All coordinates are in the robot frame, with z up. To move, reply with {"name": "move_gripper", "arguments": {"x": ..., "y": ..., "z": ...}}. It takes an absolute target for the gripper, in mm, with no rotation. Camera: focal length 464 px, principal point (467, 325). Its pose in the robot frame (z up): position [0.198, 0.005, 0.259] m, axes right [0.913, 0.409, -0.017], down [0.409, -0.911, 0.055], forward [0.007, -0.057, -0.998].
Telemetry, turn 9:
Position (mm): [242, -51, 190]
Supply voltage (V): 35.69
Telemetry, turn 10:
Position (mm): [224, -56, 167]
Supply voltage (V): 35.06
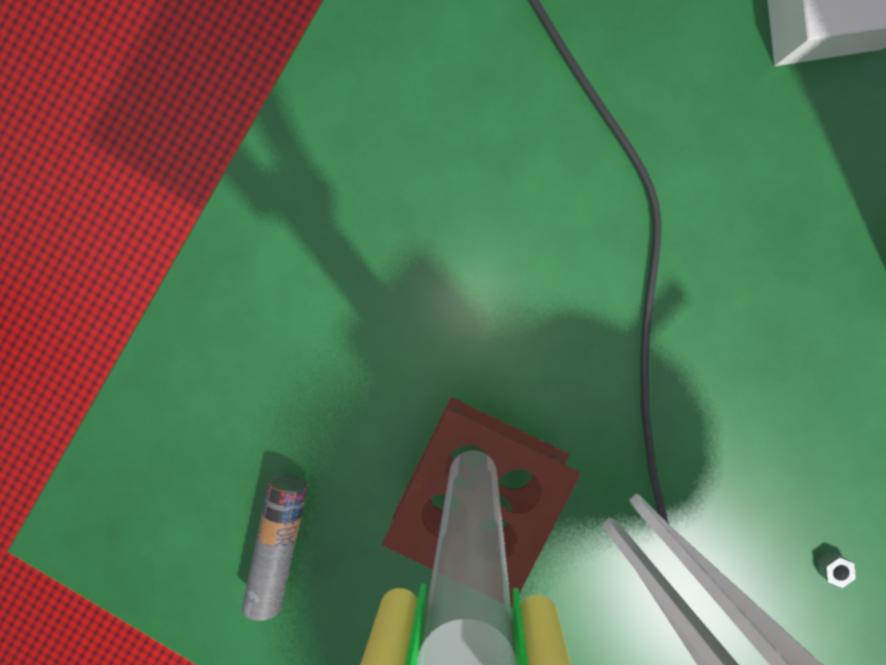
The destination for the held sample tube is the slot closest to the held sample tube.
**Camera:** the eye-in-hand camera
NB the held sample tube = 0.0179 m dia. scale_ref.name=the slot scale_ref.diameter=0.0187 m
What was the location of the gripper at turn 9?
[242, -51, 190]
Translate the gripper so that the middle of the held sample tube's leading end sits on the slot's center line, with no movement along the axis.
{"name": "move_gripper", "arguments": {"x": 223, "y": -59, "z": 167}}
